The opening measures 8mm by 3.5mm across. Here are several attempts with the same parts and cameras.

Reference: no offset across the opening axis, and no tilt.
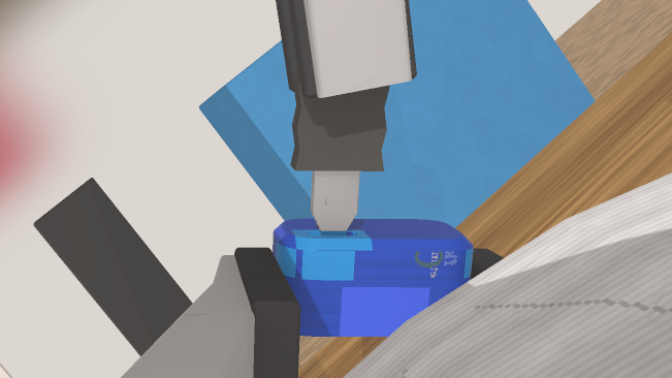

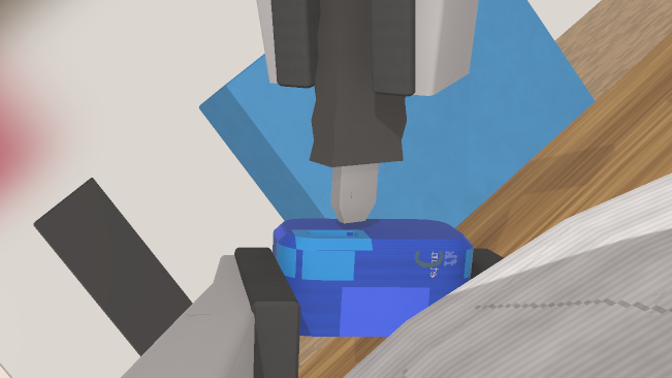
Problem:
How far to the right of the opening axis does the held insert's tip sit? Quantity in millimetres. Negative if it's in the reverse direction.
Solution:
+3.1
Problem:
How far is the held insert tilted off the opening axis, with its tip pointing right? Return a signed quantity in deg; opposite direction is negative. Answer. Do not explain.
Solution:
0
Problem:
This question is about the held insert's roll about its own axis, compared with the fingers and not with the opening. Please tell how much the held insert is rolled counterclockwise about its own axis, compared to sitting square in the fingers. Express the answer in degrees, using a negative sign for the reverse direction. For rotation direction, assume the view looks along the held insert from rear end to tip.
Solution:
-24
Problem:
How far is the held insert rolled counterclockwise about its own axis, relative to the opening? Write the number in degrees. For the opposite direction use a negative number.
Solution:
+25
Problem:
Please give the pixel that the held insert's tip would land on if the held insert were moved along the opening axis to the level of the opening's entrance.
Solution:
x=351, y=231
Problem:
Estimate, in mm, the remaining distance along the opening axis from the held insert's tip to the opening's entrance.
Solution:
1.7 mm

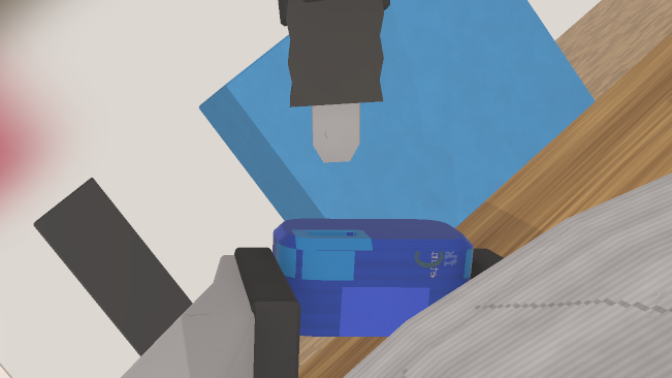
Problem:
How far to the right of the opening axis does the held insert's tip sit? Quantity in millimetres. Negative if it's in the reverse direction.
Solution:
0.0
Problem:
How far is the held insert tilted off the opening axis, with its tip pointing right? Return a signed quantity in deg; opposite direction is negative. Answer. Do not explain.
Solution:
+4
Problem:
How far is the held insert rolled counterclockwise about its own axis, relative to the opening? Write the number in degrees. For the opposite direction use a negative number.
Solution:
-8
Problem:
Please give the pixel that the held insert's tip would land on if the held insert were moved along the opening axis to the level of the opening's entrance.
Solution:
x=332, y=233
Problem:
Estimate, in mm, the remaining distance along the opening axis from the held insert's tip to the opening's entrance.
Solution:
12.0 mm

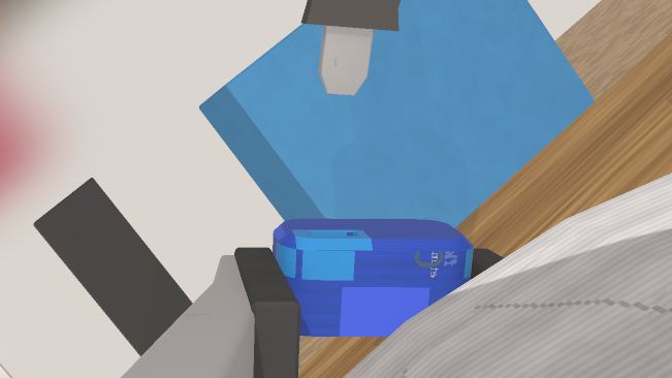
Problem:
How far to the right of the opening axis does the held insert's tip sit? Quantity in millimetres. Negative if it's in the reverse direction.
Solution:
0.0
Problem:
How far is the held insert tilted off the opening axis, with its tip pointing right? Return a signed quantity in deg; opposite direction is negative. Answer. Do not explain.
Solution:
-4
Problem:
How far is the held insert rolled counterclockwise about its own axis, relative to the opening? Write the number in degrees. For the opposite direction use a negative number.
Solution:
0
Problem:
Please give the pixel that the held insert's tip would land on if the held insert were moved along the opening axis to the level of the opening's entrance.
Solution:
x=332, y=233
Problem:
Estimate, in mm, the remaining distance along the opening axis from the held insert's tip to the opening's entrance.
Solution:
22.4 mm

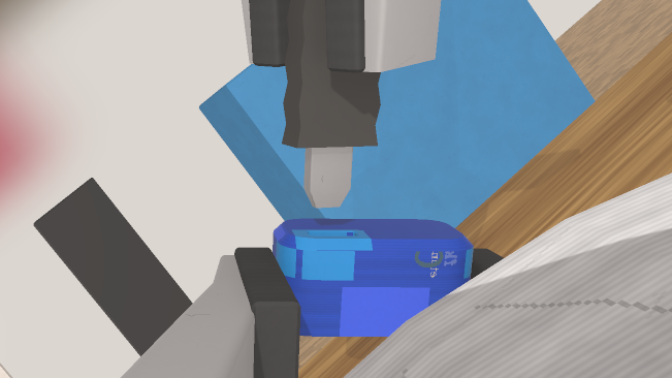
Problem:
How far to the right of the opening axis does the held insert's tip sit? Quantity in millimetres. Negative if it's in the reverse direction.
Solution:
-1.3
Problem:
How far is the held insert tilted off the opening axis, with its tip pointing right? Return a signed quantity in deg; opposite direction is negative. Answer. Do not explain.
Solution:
0
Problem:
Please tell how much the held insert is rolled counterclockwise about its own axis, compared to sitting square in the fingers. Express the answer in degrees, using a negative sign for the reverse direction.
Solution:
-21
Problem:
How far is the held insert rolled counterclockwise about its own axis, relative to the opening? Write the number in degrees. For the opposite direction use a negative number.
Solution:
+16
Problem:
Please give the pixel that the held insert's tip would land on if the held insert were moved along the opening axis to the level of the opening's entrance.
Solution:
x=324, y=231
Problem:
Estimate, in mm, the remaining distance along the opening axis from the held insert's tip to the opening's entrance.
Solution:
4.2 mm

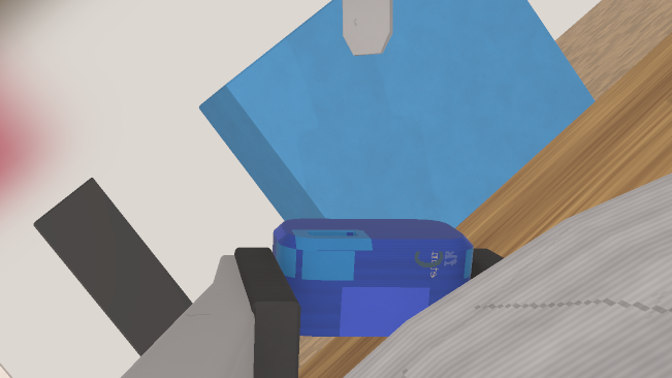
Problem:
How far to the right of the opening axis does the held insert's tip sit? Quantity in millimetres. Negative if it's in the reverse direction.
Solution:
+3.9
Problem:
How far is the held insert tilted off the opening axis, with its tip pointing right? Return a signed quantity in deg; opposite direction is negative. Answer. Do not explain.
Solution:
+4
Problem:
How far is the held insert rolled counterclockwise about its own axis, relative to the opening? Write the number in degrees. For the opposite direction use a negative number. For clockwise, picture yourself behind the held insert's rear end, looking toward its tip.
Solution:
-24
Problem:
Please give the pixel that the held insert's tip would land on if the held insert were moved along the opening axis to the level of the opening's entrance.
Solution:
x=356, y=232
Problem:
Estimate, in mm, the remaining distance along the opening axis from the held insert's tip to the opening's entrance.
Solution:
28.4 mm

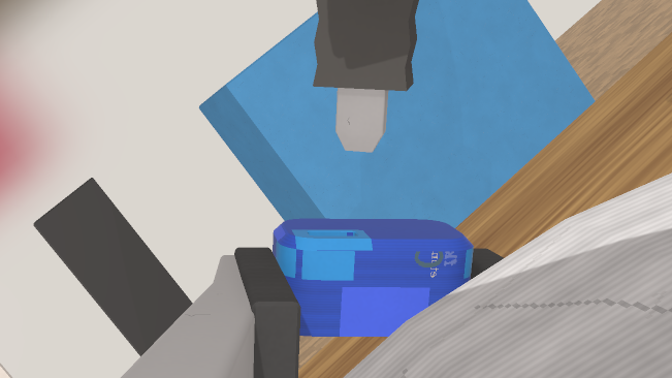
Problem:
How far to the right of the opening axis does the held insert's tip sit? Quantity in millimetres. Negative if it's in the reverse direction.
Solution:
+3.5
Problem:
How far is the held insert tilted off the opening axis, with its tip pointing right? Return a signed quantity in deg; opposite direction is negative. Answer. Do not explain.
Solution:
0
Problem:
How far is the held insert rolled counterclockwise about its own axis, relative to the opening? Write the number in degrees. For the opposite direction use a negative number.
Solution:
-23
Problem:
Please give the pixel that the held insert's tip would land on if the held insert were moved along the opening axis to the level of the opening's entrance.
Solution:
x=354, y=238
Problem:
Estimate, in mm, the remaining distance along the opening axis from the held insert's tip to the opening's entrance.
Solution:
14.1 mm

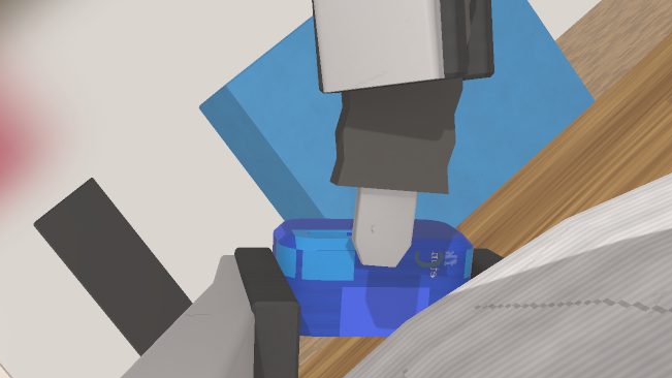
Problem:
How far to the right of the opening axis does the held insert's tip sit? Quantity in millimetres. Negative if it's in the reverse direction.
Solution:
+6.8
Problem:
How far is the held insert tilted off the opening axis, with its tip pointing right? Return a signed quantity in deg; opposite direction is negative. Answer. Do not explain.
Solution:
-3
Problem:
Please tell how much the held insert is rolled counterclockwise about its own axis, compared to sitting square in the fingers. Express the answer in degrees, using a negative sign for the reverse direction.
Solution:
+28
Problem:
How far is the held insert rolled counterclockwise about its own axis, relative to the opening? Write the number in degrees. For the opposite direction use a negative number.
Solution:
-1
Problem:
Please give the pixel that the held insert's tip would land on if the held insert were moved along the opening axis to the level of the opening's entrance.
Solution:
x=377, y=280
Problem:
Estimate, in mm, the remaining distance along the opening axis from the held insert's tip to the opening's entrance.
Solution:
2.1 mm
